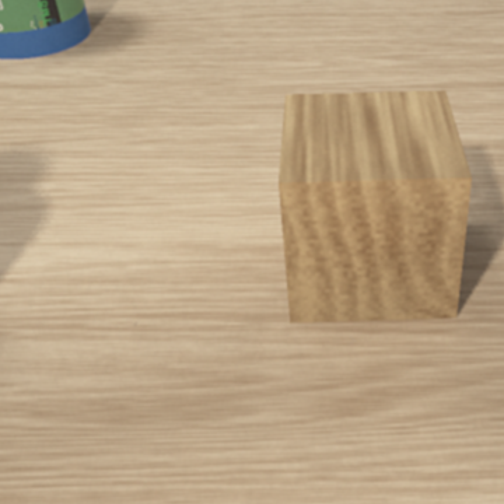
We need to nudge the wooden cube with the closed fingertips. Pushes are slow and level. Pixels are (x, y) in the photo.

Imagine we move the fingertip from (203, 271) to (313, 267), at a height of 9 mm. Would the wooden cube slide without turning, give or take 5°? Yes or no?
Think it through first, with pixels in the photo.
In the photo, it goes mostly right.
The center of mass is at (369, 204). Projected to the push's height, it's at (369, 246).
The push's line passes below the center of mass.
Pushing right, below the center of mass, turns it counterclockwise.
Answer: No
